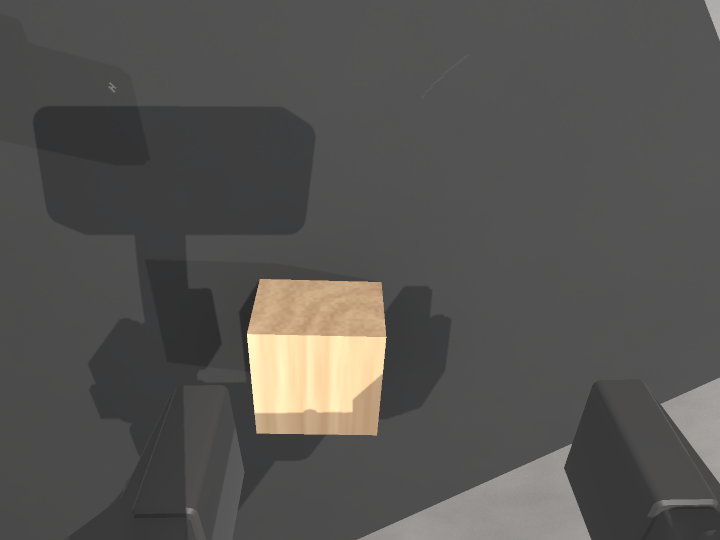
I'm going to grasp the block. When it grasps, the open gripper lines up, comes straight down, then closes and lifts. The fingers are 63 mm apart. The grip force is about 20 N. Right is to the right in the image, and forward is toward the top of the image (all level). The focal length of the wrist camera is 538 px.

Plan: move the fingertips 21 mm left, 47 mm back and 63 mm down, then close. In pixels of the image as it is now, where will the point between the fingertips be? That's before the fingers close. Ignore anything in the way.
(319, 369)

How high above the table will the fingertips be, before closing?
22 mm

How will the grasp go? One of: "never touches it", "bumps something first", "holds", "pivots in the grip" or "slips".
holds

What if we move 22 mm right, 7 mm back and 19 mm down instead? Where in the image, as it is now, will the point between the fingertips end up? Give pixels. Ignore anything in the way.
(496, 379)

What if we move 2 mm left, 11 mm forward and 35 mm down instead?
(388, 273)

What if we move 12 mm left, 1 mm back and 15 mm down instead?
(344, 377)

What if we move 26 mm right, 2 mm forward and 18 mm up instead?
(582, 514)
